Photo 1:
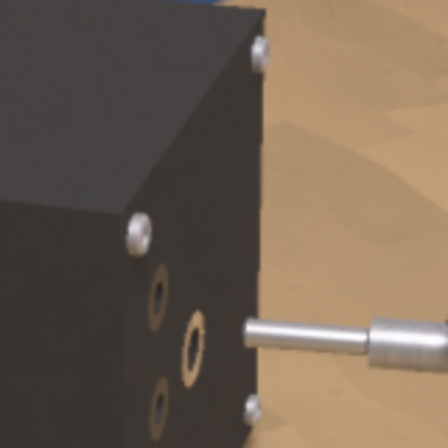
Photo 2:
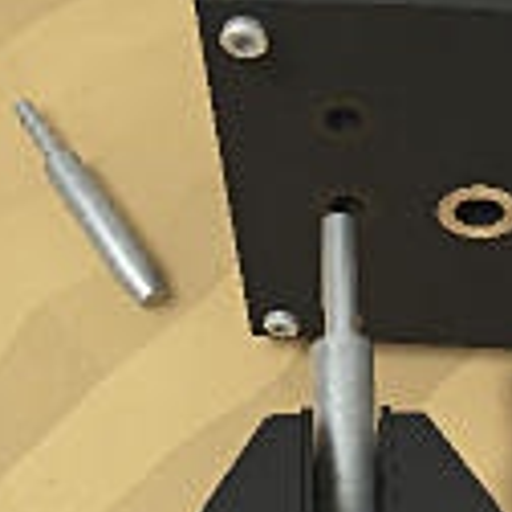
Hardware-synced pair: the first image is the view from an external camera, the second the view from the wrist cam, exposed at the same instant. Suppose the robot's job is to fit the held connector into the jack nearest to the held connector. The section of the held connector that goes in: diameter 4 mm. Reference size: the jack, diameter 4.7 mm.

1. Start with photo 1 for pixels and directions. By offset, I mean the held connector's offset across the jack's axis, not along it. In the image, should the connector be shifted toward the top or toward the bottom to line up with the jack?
Toward the top
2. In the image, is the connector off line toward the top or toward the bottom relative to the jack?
Toward the bottom
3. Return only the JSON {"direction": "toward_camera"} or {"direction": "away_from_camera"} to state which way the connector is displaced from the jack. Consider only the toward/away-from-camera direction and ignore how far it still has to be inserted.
{"direction": "away_from_camera"}
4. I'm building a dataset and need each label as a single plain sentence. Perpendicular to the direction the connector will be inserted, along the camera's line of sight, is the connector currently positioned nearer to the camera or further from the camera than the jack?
It is positioned further from the camera.
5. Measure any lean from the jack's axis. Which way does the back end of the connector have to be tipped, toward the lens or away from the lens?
Toward the lens
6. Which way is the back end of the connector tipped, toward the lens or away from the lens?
Away from the lens
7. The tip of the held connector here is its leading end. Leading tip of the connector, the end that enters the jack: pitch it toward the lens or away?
Away
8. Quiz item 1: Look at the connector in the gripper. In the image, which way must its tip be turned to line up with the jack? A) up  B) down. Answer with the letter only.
A
